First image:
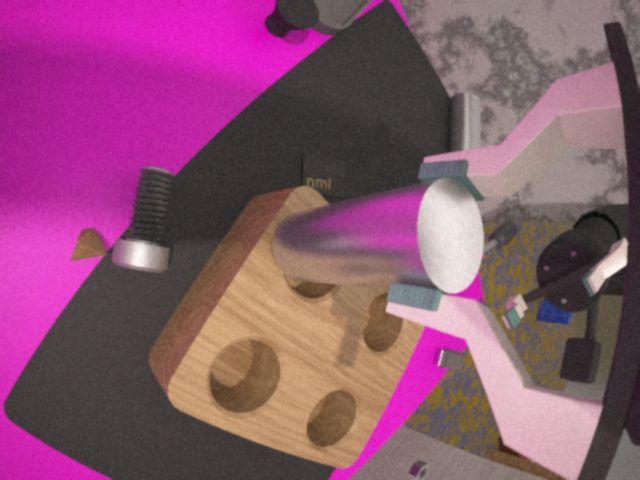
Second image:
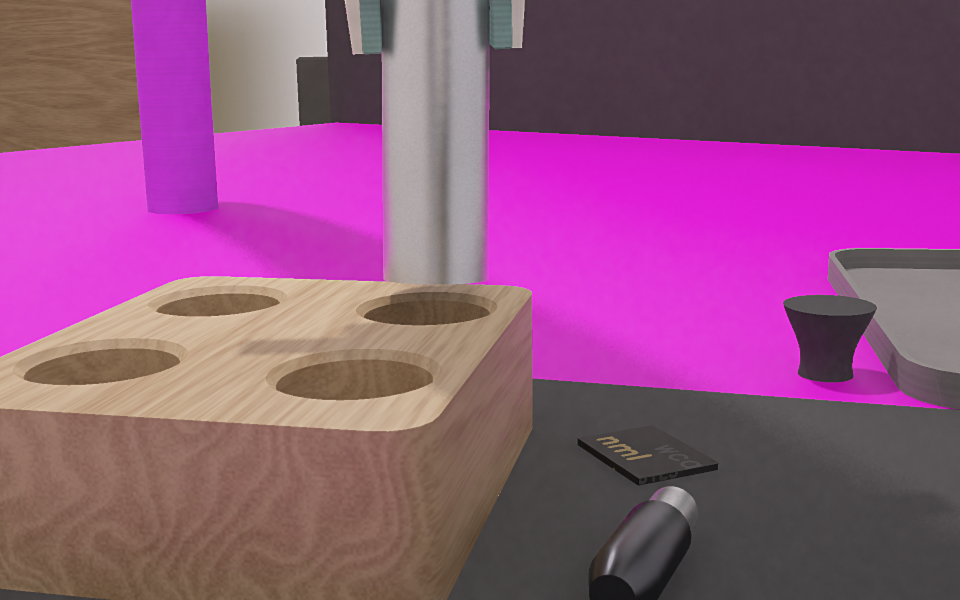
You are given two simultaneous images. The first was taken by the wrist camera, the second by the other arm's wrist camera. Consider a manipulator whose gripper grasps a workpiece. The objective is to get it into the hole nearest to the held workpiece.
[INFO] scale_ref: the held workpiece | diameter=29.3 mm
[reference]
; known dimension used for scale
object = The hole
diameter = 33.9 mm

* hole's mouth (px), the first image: (318,262)
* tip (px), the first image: (303,246)
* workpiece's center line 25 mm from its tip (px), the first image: (338,243)
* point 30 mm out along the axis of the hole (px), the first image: (365,266)
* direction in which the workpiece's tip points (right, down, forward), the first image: [-0.54, 0.05, 0.84]
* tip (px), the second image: (436,278)
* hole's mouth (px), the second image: (426,307)
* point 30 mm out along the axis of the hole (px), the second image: (423,196)
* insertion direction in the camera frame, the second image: [0.02, 0.97, 0.23]
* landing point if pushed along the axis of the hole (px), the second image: (436,296)
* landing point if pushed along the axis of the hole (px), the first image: (297,245)

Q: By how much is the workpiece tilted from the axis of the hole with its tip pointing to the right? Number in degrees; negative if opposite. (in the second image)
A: -1

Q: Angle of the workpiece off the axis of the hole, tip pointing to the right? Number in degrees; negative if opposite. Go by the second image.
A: -1

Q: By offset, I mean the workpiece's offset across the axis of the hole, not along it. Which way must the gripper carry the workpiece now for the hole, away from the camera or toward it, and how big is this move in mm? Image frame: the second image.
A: Toward the camera, 13.4 mm.

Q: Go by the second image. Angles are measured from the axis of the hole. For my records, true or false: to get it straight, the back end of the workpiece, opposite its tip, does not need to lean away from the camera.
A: True

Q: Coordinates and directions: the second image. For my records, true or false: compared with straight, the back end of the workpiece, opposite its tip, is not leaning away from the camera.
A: False
